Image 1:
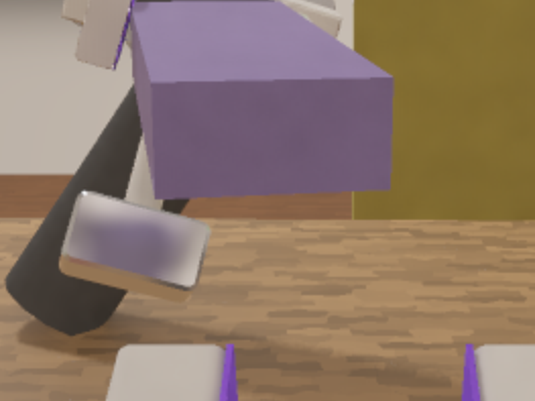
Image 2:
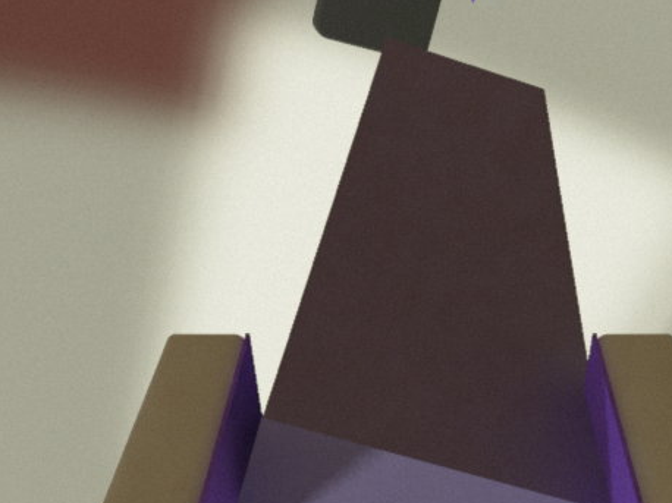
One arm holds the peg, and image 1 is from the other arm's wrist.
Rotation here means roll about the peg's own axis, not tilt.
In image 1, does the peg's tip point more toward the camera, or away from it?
toward

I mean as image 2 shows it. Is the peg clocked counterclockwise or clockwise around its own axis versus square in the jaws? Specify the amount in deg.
clockwise, 17 degrees

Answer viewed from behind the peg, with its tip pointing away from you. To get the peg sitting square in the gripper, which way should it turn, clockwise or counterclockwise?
counterclockwise

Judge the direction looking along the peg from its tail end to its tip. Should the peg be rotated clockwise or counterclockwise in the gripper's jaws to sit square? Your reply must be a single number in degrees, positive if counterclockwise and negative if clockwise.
17
